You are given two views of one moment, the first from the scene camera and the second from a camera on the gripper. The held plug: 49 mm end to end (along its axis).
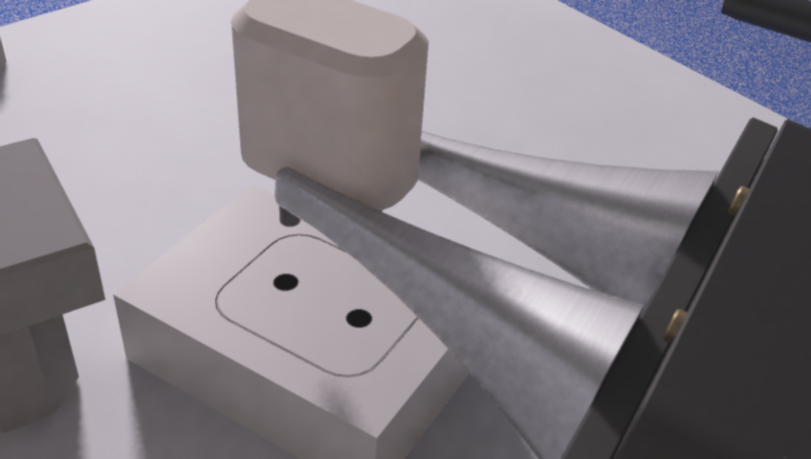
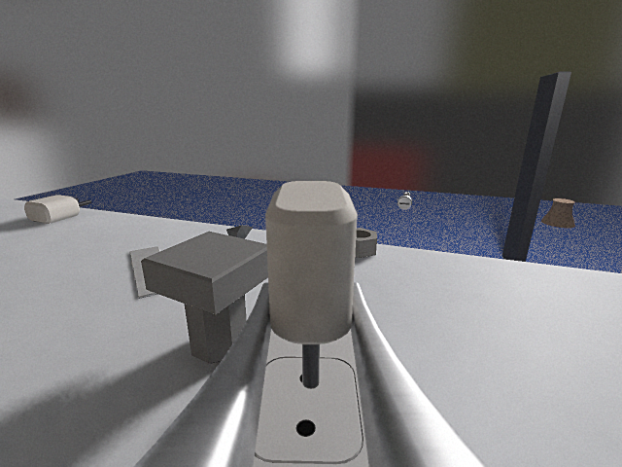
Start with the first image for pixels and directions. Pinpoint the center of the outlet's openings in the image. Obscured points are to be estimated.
(321, 299)

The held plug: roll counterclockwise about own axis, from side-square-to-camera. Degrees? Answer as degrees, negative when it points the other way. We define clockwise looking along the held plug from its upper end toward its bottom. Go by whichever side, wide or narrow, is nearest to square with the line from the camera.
-34

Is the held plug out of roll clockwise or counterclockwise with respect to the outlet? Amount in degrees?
Counterclockwise, 1°

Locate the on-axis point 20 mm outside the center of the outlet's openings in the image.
(321, 228)

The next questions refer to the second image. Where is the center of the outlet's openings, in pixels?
(306, 401)

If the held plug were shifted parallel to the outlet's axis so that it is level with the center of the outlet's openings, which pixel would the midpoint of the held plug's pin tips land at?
(310, 403)

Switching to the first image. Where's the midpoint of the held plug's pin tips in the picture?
(328, 239)

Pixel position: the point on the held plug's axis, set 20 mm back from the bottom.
(329, 158)

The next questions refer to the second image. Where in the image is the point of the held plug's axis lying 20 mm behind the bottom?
(310, 298)

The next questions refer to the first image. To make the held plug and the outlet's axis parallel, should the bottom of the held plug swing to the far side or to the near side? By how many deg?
0°

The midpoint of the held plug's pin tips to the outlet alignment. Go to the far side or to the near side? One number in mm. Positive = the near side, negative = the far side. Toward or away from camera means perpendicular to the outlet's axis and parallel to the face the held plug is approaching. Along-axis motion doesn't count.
0.4

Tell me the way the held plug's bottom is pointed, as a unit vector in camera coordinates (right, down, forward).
[-0.05, 0.76, 0.65]

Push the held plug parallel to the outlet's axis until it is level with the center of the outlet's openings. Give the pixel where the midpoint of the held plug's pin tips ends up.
(328, 298)

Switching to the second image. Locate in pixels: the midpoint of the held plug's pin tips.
(310, 359)

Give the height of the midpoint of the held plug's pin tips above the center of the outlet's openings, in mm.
16.8 mm

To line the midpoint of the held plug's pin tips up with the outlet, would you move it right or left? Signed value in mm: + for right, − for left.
-1.2

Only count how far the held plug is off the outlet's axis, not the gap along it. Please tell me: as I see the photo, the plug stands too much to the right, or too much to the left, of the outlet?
Too much to the right

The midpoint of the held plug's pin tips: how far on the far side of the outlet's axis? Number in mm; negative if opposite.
-1.0
